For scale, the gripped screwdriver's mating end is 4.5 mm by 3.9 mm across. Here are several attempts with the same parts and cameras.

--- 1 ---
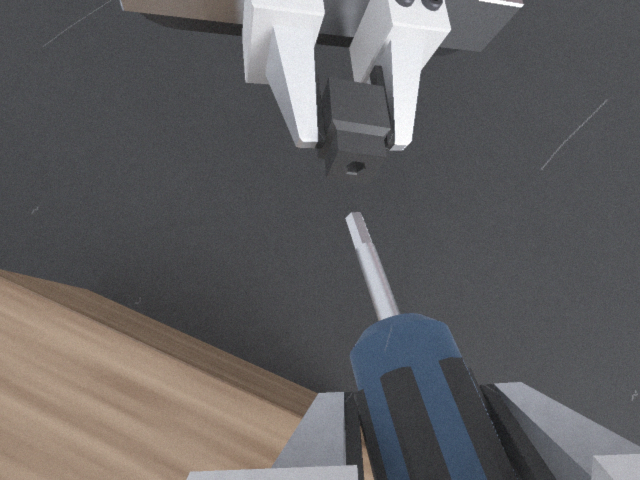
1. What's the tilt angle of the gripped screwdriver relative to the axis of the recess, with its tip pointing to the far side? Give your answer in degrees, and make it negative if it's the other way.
11.6
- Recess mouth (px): (355, 168)
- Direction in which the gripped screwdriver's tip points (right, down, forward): [-0.20, -0.76, 0.62]
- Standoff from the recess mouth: 12 mm

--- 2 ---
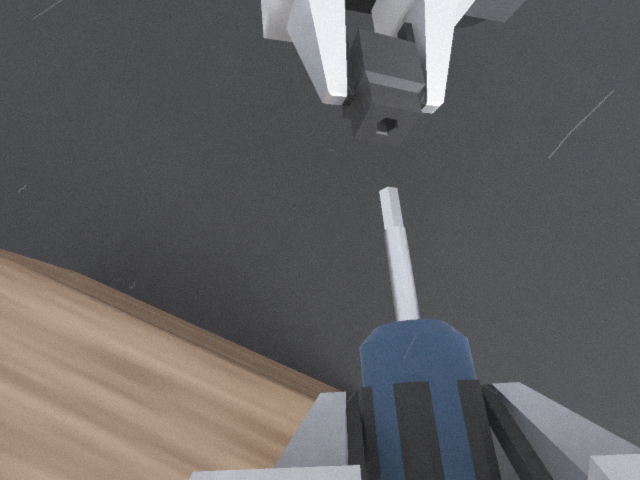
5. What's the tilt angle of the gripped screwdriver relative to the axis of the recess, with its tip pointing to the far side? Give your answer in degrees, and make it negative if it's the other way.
0.0
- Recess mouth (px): (386, 126)
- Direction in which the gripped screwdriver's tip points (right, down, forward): [-0.05, -0.90, 0.44]
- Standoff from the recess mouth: 15 mm

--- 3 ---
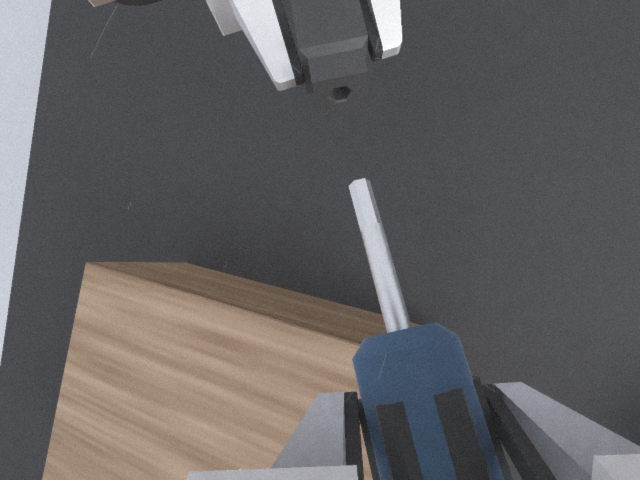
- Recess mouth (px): (340, 94)
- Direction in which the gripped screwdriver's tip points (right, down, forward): [-0.21, -0.93, 0.30]
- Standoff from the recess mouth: 23 mm

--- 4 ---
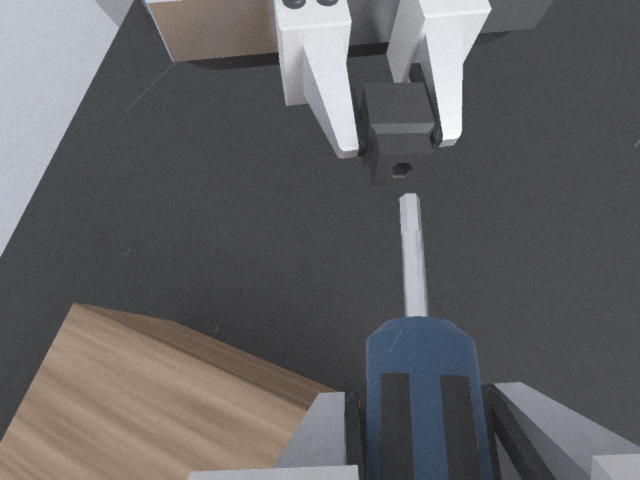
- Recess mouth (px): (401, 170)
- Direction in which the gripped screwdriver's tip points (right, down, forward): [0.07, -0.86, 0.50]
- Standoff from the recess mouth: 7 mm

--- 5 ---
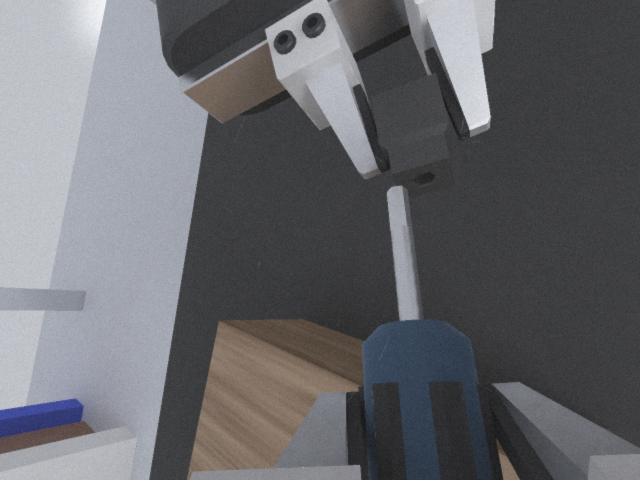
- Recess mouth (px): (424, 180)
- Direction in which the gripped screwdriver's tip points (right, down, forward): [0.00, -0.90, 0.43]
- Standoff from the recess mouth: 2 mm
